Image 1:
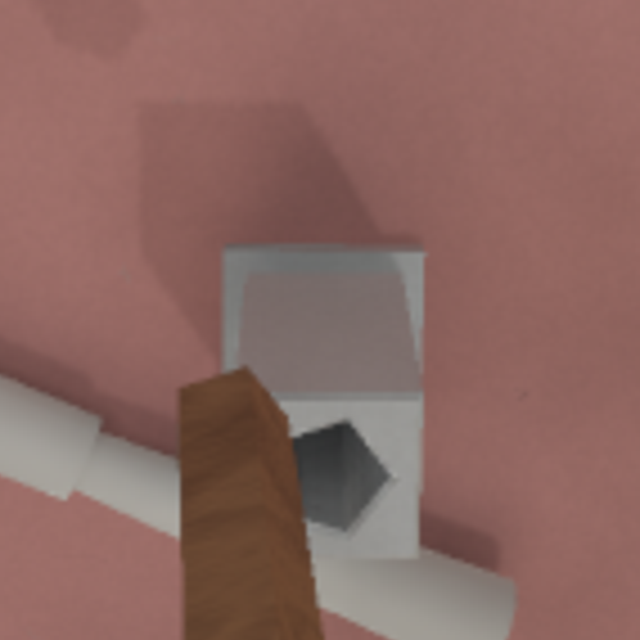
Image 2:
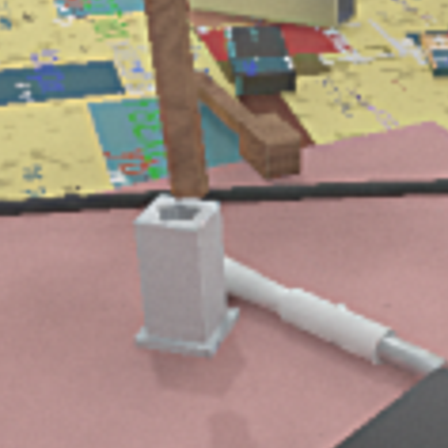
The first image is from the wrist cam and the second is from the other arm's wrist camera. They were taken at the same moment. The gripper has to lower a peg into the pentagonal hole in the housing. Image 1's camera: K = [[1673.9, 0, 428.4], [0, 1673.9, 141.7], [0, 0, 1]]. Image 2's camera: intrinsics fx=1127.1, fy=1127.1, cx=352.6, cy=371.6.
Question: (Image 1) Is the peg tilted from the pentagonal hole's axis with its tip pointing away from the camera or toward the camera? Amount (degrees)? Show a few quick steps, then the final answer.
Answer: Tip at [227, 417]
20 mm back along its center line: [241, 576]
If it were straight, that would be at [212, 560]
The difference has a component of 16.4 px away from the camera
At about 15.78 px/mm, that's 16.4 / 15.78 = 1.0 mm
Its rear end leans asin(1.0 / 20) = 3° that way, so its tip points toward the camera
Answer: toward, 3°

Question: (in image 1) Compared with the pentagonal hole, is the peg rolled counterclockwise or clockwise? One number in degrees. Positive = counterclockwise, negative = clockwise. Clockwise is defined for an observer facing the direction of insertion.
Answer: 0

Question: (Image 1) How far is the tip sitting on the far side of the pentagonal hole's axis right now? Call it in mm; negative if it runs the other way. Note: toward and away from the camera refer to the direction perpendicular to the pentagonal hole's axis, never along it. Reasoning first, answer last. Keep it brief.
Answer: Image 1: tip at [227, 417], pentagonal hole at [327, 479]
Image 2: tip at [189, 193], pentagonal hole at [177, 211]
Let g be the gap along the axis, d the offset away from image 1's camera, and s the offset to the right in image 1
s ≈ -7.3 mm
In image 1 it looks -4.5 mm out along the axis: 0.44 g + 0.9 d + 0.06 s = -4.5
In image 2 it looks 3.4 mm out along the axis: 0.9 g + 0.4 d + 0.19 s = 3.4
Solving: g = 9.4 mm, d = -9.1 mm
Answer: -9.1

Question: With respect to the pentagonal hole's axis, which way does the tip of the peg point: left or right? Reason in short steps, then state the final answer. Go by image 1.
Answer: Tip at [227, 417]
20 mm back along its center line: [241, 576]
If it were straight, that would be at [212, 560]
The difference has a component of 29.1 px right
At about 17.54 px/mm, that's 29.1 / 17.54 = 1.7 mm
Its rear end leans asin(1.7 / 20) = 5° that way, so its tip points left
Answer: left
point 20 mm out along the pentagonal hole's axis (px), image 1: [331, 617]
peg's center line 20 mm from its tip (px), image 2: [176, 95]
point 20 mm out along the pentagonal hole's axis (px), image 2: [170, 122]
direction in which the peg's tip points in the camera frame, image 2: [0.06, 0.86, 0.50]
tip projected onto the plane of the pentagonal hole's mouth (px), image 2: [193, 234]
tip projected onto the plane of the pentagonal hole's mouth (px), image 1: [233, 366]

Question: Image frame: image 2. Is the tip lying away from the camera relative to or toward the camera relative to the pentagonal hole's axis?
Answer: toward

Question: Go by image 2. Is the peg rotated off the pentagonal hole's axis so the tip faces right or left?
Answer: right
